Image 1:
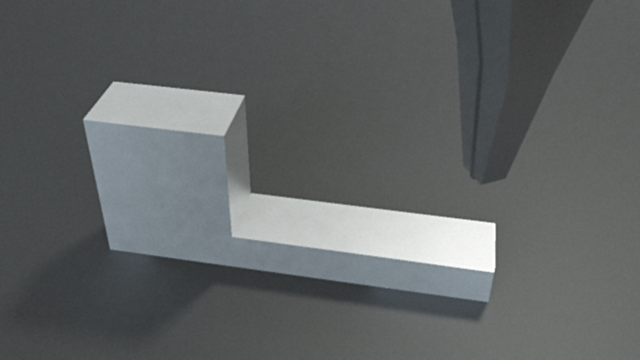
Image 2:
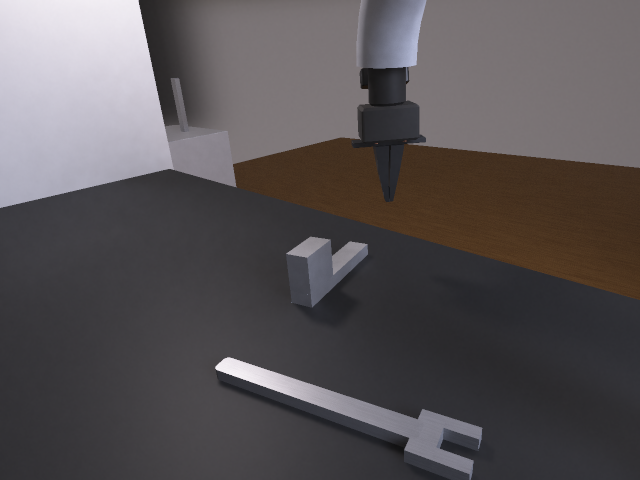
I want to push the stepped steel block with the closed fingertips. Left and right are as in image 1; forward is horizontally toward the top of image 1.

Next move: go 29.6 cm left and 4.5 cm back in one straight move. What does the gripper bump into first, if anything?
Nothing
